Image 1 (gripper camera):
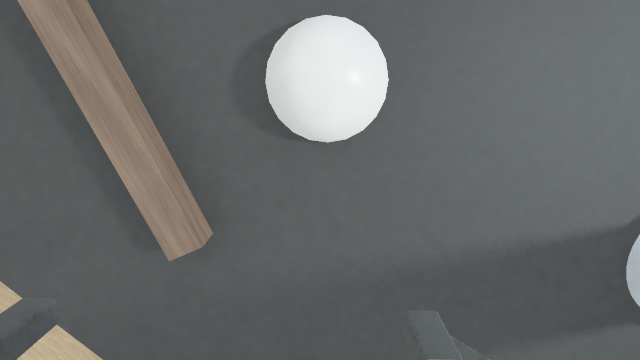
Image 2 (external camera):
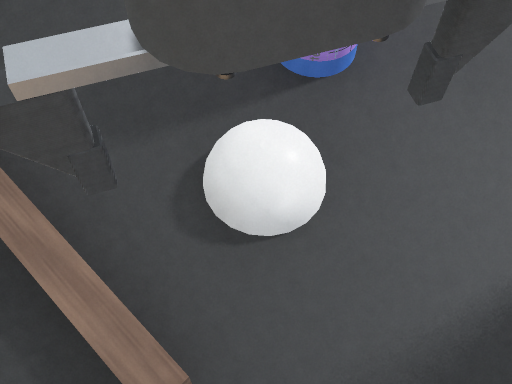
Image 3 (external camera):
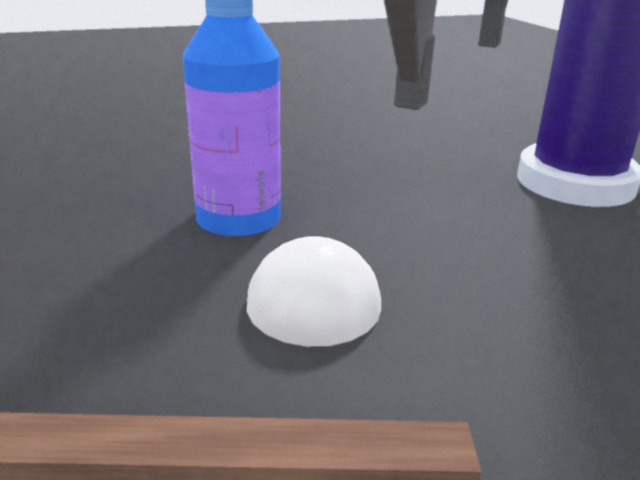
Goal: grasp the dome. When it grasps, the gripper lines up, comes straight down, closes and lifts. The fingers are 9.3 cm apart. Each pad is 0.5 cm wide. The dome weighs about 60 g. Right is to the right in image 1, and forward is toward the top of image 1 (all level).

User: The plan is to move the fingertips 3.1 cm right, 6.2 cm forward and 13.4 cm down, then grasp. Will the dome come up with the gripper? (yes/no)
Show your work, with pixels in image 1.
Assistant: Open fingertips: (252, 85) and (410, 91)
Their height above the table: 0.6 cm
Way in: clear.
The fingers overlap it by 3.0 cm from their tips.
Width at the pads: 7.0 cm
Once gripped, the pads press on it about 15° from head-on.
Weight: about 60 g
Center of mass: (327, 80), 0.4 cm horizontally from the middle of where it's gripped
The pads can hold that.
Answer: yes
